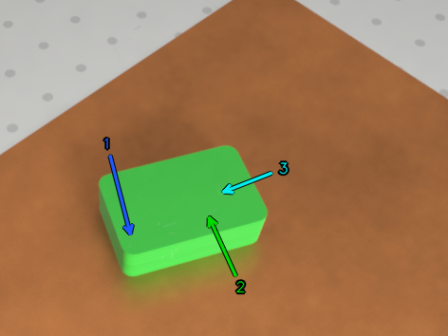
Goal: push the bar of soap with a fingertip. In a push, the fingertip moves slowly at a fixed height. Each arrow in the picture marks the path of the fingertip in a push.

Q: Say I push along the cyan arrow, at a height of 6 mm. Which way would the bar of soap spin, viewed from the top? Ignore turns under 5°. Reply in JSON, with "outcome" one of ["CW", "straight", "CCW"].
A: {"outcome": "straight"}
